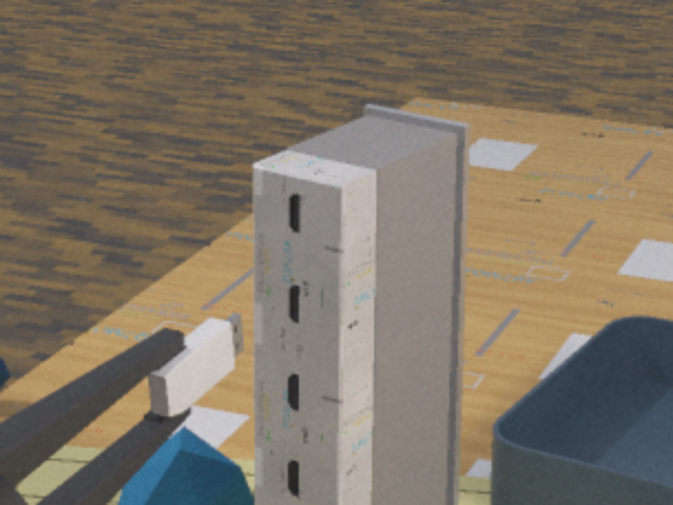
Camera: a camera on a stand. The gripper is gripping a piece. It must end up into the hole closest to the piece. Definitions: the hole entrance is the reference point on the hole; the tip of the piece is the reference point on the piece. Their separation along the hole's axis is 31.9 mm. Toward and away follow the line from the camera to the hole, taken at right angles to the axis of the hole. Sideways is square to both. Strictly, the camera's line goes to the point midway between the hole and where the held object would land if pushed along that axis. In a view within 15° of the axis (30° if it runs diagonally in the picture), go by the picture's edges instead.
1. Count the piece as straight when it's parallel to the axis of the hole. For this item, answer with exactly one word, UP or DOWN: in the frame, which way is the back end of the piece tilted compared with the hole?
DOWN
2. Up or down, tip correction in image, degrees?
Down 8°
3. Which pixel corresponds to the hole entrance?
(293, 303)
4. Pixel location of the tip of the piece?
(237, 330)
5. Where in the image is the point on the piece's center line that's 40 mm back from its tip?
(169, 386)
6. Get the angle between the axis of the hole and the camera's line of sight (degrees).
42 degrees
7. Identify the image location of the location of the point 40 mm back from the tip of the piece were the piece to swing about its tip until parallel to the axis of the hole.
(160, 370)
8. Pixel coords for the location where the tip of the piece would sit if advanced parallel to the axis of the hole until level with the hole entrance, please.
(293, 301)
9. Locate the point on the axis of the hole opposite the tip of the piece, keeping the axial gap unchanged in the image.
(238, 332)
